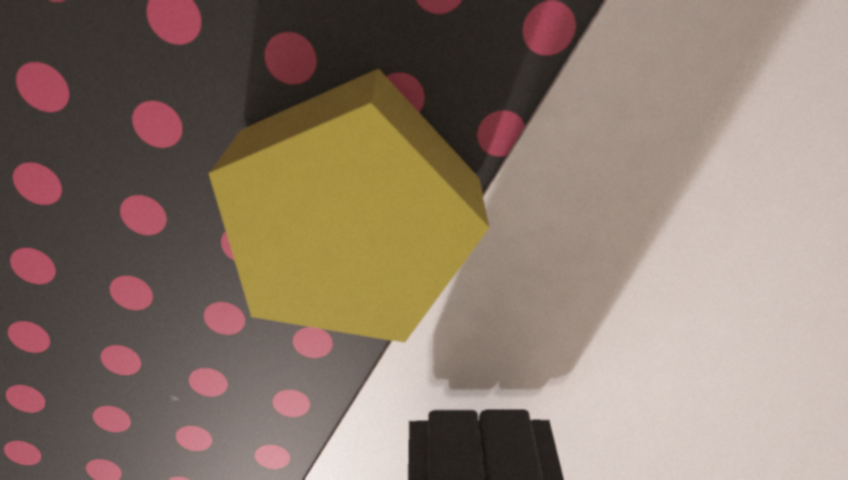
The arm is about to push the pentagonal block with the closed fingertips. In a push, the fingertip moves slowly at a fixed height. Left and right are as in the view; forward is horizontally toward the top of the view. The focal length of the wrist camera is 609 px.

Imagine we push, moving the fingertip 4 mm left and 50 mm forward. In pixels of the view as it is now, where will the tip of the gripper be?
(462, 185)

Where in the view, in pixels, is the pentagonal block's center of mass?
(351, 213)

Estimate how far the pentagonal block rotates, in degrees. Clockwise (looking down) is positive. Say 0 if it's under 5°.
-36
